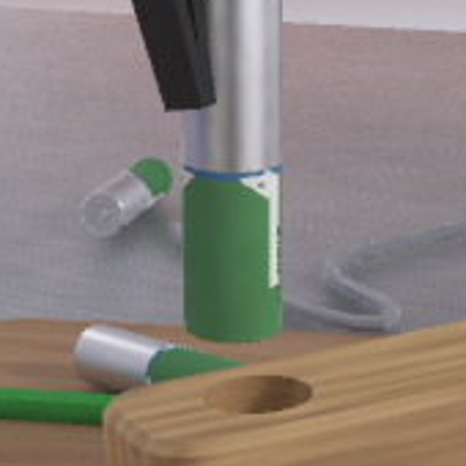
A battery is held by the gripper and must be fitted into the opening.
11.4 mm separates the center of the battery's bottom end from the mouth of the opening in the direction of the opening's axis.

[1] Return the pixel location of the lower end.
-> (233, 328)

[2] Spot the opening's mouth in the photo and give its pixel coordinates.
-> (257, 393)

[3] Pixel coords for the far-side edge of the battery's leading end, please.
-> (232, 313)

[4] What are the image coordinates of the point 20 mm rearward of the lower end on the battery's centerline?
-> (232, 196)

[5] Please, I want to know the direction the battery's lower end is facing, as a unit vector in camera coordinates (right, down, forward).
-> [-0.01, 0.94, 0.35]

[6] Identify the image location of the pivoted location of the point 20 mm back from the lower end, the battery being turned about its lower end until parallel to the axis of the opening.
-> (226, 196)

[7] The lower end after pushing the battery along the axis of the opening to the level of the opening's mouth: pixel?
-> (236, 401)

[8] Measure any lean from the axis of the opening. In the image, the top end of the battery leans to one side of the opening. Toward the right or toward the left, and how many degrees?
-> Toward the right, 2°

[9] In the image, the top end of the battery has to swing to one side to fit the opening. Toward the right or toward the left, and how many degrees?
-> Toward the left, 2°

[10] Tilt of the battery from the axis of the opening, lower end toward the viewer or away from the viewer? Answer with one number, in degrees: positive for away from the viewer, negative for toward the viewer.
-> 1

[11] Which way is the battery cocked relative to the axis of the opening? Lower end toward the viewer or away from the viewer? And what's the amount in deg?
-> 1° away

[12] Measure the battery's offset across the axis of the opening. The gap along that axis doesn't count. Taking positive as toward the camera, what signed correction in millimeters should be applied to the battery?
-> -2.8 mm

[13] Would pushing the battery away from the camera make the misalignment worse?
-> No
